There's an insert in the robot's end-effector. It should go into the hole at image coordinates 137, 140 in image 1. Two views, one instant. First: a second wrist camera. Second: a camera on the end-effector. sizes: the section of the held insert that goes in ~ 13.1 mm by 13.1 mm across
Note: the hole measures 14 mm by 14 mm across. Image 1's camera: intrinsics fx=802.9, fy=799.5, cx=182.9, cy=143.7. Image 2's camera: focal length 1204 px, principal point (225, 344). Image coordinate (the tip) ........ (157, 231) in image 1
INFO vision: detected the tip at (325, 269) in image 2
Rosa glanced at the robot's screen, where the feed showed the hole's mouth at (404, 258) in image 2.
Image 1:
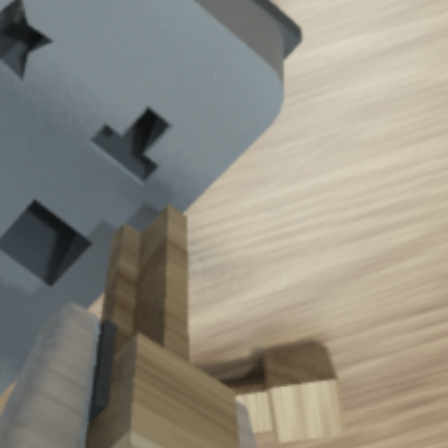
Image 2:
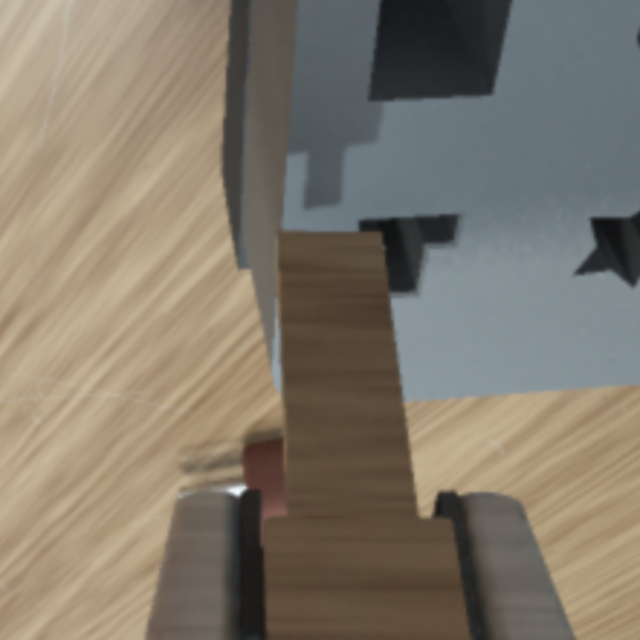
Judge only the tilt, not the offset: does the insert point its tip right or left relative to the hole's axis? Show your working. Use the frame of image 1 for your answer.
Tip at (157, 231)
50 mm back along its center line: (148, 420)
If it were straight, that would be at (108, 405)
The difference has a component of 43.2 px right
At about 6.87 px/mm, that's 43.2 / 6.87 = 6.3 mm
Its rear end leans asin(6.3 / 50) = 7° that way, so its tip points left
Answer: Left

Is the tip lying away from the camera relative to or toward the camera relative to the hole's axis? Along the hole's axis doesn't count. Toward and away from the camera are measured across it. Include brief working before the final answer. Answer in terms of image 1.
Image 1: tip at (157, 231), hole at (137, 140)
Image 2: tip at (325, 269), hole at (404, 258)
Let g be the gap along the axis, d the offset away from image 1's camera, and s the offset to the right in image 1
s ≈ 9.9 mm
In image 1 it looks 15.5 mm out along the axis: 0.43 g + 0.9 d - 0.06 s = 15.5
In image 2 it looks -2.0 mm out along the axis: 0.68 g - 0.73 d + 0.01 s = -2.0
Solving: g = 10.6 mm, d = 12.8 mm
Answer: Away

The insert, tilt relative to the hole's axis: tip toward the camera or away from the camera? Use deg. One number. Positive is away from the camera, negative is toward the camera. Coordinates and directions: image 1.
-1
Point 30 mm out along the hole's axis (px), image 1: (108, 210)
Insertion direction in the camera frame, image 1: [0.11, -0.41, 0.91]
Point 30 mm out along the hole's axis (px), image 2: (459, 414)
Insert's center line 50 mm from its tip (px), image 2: (353, 607)
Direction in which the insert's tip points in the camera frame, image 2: [0.00, -0.72, 0.69]
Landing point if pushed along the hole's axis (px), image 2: (311, 218)
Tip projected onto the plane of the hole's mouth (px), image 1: (164, 206)

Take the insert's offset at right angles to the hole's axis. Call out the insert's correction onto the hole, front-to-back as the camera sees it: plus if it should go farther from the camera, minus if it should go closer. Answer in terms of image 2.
+12.3 mm

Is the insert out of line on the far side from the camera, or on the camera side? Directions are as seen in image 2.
On the camera side, 12.3 mm.
